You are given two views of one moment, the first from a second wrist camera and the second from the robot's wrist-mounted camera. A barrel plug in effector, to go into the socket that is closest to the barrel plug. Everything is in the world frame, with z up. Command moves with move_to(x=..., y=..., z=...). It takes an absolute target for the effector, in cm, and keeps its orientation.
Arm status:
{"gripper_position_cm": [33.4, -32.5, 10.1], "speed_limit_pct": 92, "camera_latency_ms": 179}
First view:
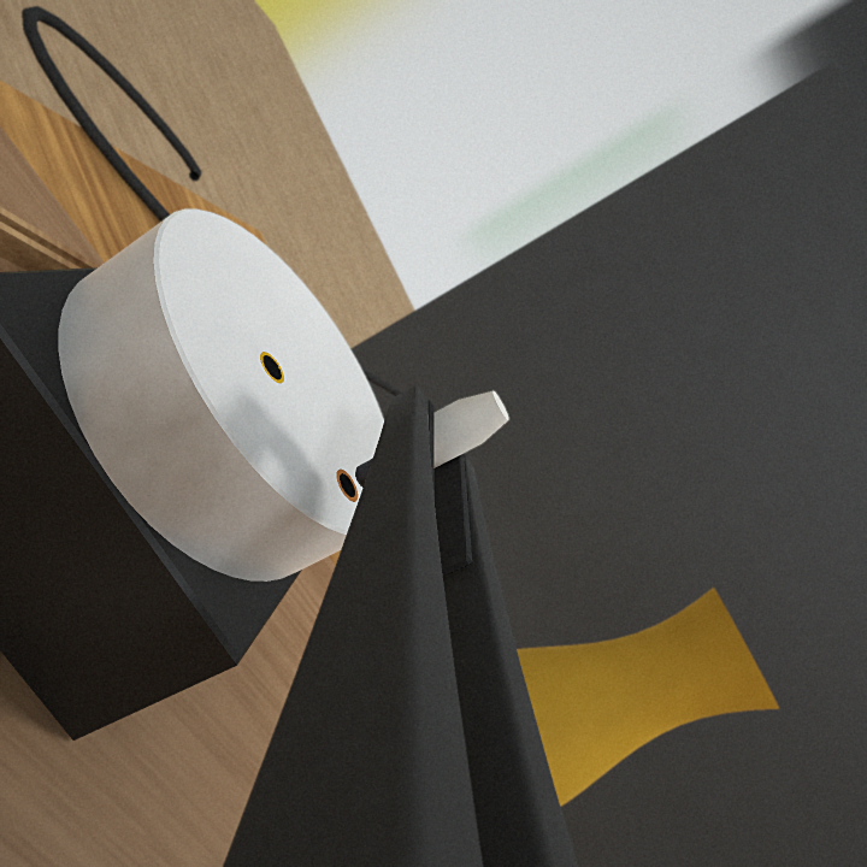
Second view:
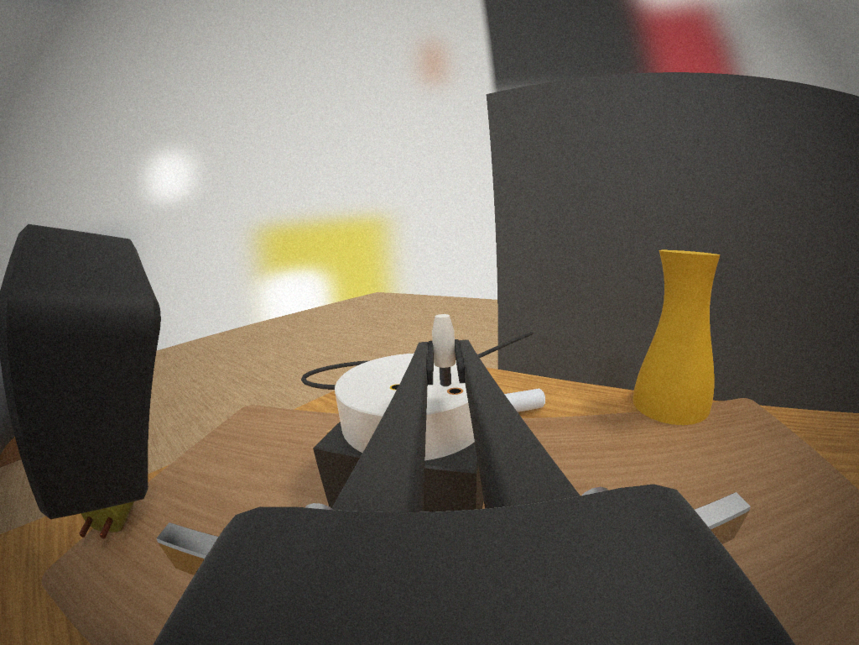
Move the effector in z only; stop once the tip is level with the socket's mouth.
move_to(x=33.4, y=-32.5, z=9.3)
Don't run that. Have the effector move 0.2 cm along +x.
move_to(x=33.6, y=-32.5, z=10.1)
